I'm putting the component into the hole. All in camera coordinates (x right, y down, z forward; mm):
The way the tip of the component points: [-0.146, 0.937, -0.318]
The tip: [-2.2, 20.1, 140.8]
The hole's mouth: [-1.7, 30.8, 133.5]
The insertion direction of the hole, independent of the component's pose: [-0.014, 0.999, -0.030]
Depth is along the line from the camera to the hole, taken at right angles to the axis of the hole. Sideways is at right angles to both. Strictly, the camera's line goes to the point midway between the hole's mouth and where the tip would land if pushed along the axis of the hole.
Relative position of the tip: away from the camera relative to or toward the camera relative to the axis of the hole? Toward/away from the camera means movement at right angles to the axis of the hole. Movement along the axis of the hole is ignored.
Away
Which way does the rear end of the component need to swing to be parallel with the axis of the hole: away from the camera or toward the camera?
Toward
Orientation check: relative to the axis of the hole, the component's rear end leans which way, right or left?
Right
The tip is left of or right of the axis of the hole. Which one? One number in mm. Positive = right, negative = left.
-0.5
